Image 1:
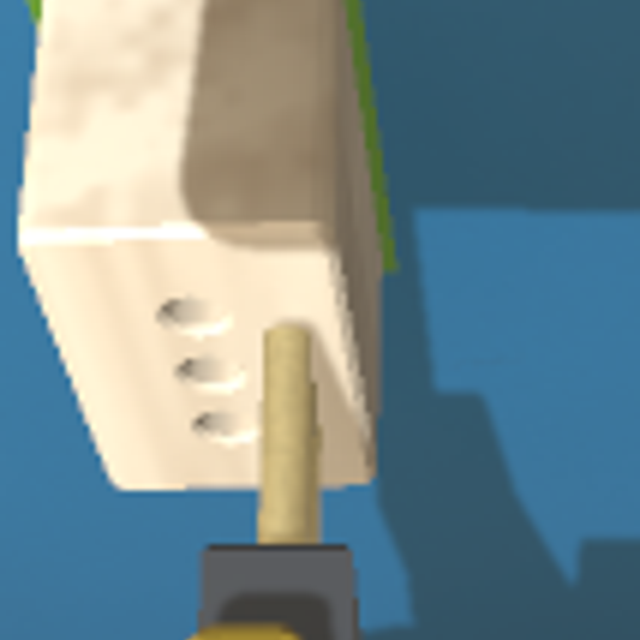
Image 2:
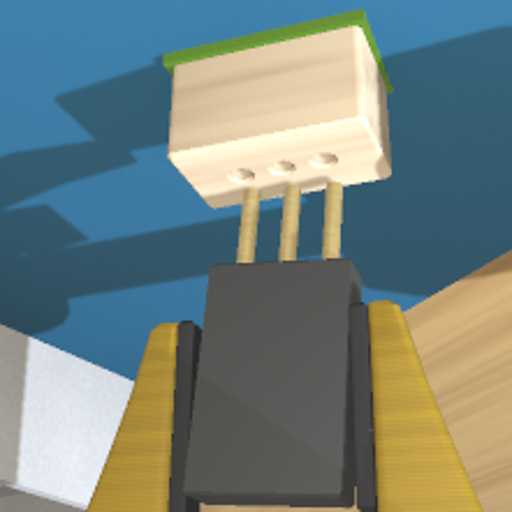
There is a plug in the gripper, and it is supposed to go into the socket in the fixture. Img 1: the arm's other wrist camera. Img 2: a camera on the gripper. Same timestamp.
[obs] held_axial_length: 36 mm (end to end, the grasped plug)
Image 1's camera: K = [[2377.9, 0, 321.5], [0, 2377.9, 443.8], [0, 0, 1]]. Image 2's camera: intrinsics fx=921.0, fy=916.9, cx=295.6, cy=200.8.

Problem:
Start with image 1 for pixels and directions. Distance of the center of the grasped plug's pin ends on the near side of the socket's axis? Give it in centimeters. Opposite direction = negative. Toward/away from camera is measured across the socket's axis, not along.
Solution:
0.1
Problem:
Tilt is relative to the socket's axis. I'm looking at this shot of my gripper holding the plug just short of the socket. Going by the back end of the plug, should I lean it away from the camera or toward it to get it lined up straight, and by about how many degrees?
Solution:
Toward the camera, 5°
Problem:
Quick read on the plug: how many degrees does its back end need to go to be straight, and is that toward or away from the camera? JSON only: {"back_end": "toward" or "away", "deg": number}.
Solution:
{"back_end": "toward", "deg": 5}
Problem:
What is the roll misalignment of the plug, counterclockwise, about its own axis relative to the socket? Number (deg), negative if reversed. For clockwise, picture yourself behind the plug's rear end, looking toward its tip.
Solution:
-3
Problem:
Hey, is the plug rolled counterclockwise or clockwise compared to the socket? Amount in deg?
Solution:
clockwise, 3 degrees
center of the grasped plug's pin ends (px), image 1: (293, 384)
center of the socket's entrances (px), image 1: (211, 374)
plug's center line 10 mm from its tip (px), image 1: (289, 594)
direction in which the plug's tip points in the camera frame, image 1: [0.01, -0.92, 0.39]
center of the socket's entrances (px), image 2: (281, 168)
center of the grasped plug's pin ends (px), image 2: (292, 188)
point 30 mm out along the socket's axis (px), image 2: (282, 423)
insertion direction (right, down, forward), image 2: [-0.01, -0.87, 0.49]
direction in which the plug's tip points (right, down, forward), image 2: [0.07, -0.88, 0.46]
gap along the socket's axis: 0.1 cm
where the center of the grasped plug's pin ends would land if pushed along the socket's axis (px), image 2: (292, 183)
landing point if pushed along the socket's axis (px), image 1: (294, 372)
